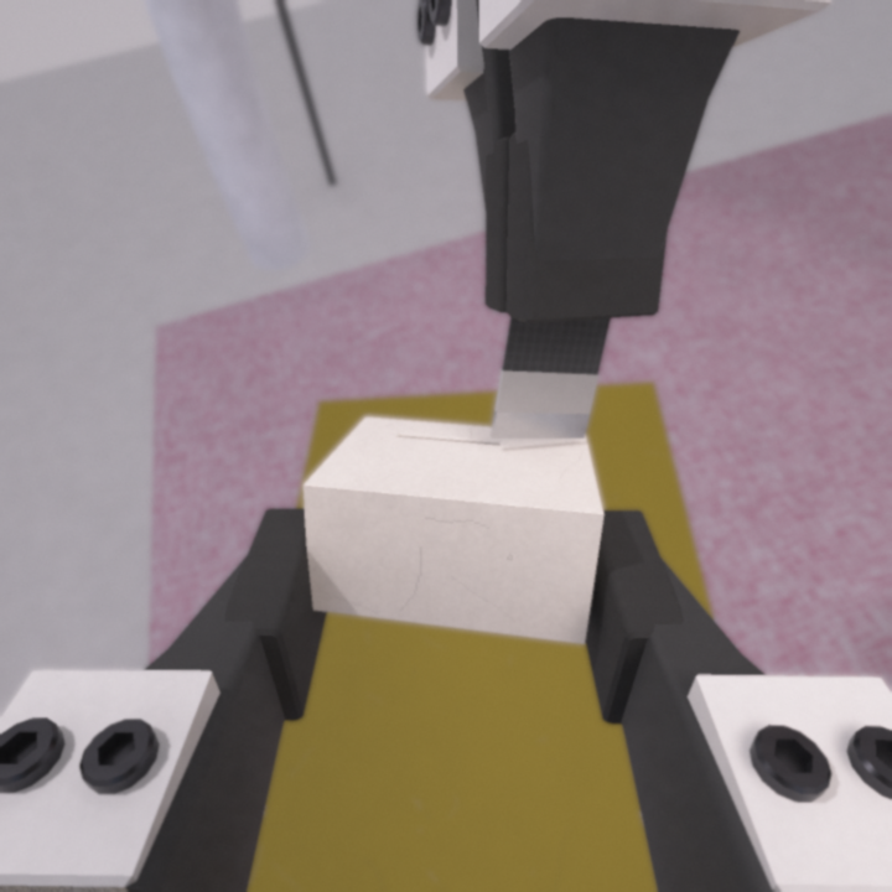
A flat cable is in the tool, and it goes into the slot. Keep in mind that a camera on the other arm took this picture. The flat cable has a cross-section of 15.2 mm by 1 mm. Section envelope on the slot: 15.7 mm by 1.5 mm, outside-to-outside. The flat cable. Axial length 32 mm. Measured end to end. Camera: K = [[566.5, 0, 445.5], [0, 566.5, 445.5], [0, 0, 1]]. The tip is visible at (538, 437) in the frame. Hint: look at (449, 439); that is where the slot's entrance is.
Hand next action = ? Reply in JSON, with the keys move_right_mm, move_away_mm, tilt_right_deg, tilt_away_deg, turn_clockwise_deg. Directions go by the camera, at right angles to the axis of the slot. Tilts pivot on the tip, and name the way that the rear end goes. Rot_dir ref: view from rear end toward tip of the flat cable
{"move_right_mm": -13.4, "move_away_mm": 1.0, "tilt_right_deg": -5, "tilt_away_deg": 0, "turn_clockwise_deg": 26}

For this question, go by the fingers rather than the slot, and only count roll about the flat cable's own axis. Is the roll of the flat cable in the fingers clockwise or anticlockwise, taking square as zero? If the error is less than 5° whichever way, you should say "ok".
ok
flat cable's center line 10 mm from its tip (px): (551, 372)
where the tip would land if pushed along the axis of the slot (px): (537, 447)
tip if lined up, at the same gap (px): (449, 429)
